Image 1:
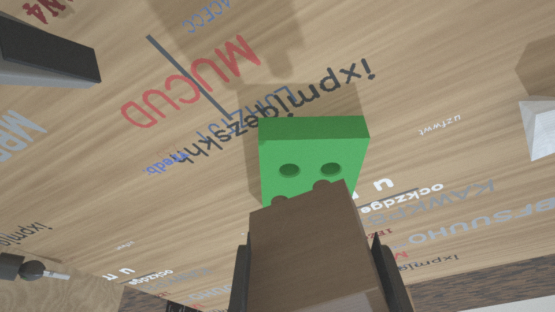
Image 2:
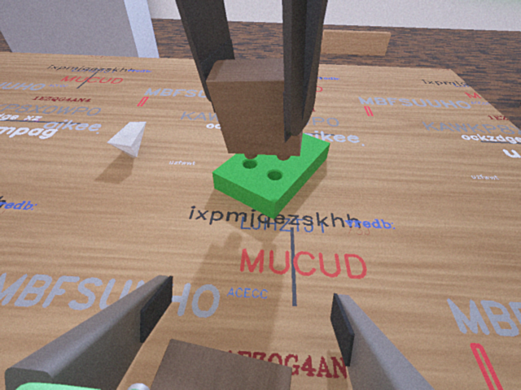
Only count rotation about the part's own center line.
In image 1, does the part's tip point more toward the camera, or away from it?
away
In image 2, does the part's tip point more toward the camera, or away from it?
away
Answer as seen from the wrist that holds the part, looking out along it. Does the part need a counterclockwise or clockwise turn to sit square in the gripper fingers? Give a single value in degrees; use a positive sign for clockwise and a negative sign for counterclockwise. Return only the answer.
25
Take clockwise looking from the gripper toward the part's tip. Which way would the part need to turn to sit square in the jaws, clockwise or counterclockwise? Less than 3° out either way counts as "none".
clockwise
